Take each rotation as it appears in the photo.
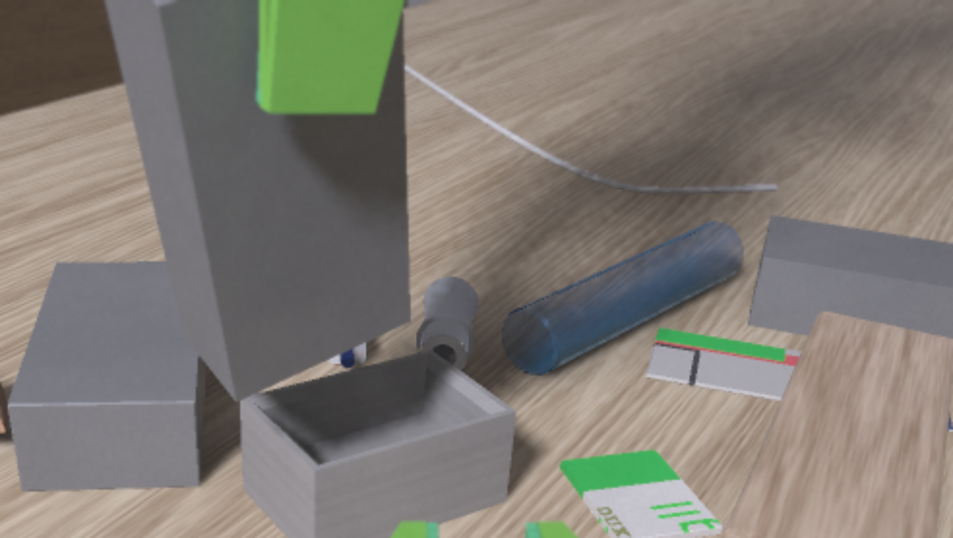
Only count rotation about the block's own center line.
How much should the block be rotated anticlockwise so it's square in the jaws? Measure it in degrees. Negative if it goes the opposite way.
-5
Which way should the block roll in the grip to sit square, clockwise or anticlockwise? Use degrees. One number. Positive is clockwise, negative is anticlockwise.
5
